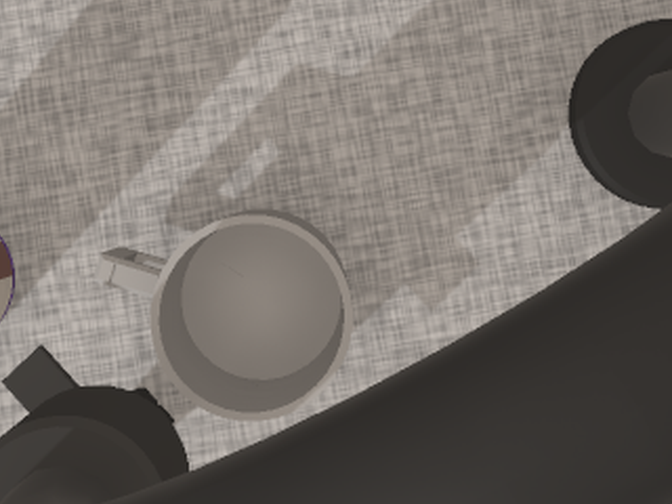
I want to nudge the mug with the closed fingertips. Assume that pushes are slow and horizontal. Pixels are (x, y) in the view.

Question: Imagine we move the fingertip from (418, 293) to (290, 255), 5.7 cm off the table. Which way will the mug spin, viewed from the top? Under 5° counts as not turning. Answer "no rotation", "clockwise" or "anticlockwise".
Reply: anticlockwise
